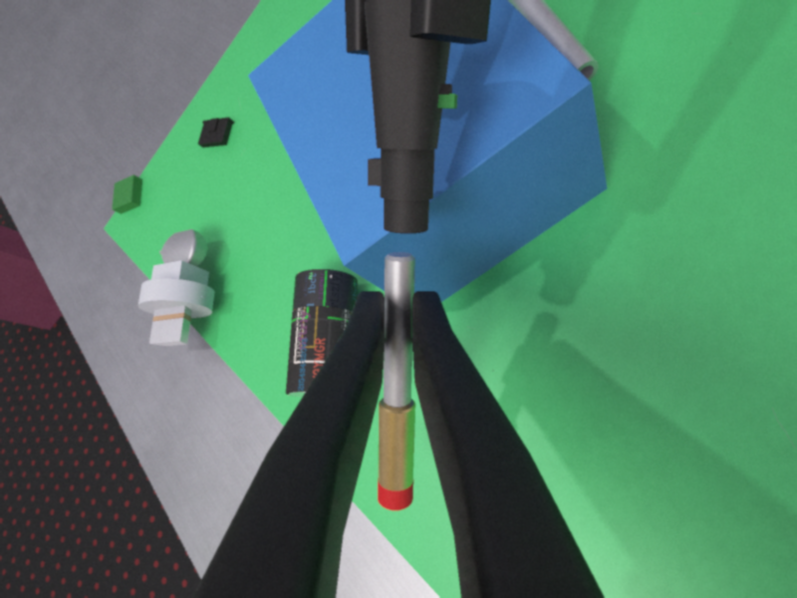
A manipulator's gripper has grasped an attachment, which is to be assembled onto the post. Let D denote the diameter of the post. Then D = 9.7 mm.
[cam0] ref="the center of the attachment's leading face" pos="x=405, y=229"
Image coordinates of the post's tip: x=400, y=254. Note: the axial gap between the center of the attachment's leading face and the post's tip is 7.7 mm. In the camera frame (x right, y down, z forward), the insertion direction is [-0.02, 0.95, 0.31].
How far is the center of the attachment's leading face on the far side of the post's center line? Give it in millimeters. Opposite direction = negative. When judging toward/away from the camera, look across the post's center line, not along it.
2.0
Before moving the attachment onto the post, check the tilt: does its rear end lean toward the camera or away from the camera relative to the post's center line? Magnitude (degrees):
0°
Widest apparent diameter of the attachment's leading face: 45 px
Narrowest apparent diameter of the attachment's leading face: 8 px
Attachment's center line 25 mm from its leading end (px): x=407, y=147
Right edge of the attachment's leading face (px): x=428, y=230
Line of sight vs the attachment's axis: 80°
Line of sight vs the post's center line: 77°
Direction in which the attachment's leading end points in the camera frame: [-0.02, 0.95, 0.31]
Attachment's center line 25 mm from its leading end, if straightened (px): x=407, y=147
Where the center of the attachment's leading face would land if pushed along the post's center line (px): x=405, y=253
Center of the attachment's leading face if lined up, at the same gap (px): x=400, y=230
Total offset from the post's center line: 2.5 mm
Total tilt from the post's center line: 0°
